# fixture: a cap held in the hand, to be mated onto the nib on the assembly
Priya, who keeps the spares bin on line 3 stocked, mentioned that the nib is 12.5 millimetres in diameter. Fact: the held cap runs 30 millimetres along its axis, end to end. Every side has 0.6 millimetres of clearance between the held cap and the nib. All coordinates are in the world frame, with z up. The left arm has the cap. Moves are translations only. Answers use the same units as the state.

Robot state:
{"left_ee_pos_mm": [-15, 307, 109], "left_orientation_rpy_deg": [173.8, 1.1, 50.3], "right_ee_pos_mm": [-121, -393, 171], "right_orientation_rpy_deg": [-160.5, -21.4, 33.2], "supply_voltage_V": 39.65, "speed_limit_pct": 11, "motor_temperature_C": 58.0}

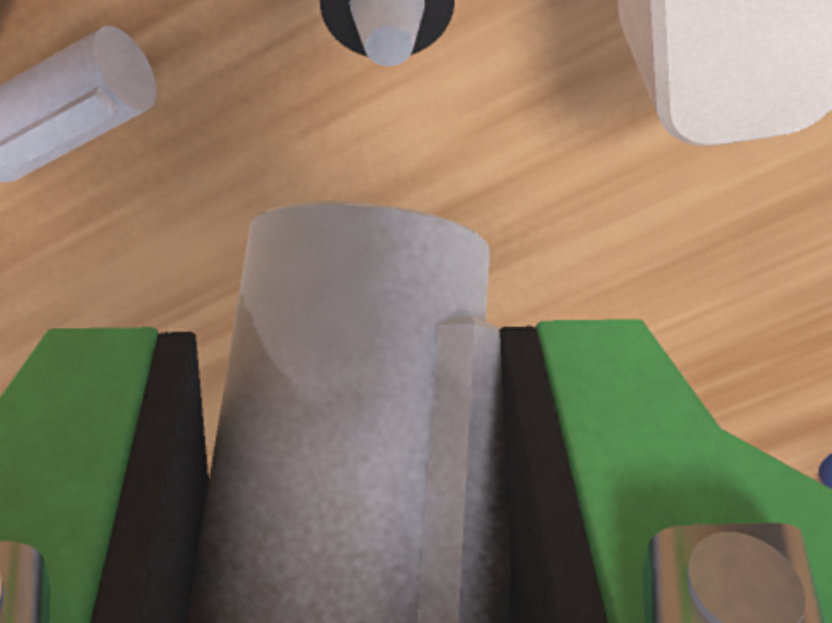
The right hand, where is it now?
[-121, -393, 171]
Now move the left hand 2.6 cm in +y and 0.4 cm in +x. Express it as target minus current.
[4, 26, 0]
